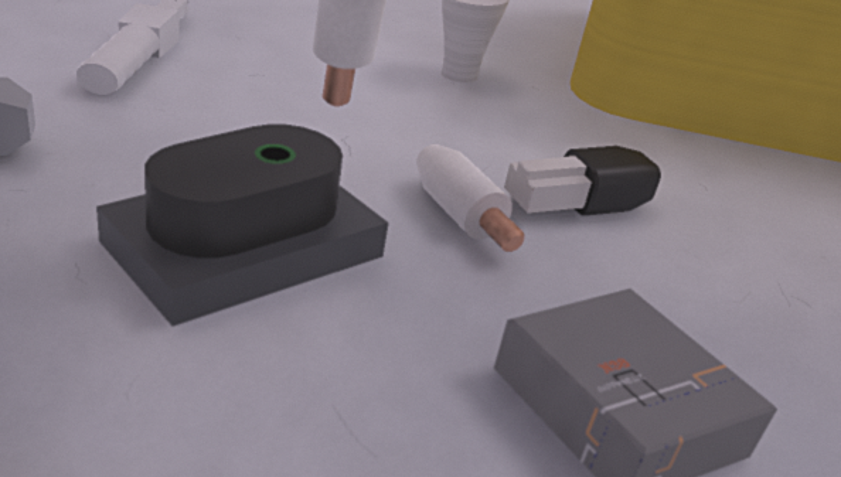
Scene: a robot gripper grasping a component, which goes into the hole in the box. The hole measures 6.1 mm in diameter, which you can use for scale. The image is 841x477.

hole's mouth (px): (275, 153)
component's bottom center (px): (335, 100)
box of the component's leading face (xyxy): [325, 94, 345, 106]
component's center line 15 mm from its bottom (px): (347, 30)
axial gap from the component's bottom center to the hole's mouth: 11.2 mm
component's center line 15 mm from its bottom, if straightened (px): (344, 23)
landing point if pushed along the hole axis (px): (329, 153)
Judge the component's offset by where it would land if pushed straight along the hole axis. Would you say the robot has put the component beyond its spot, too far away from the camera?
Yes
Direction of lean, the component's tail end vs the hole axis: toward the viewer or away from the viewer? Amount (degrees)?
11 deg toward
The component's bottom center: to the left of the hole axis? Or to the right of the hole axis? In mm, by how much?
10.9 mm right
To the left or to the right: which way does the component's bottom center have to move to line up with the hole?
left
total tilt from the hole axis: 11 deg
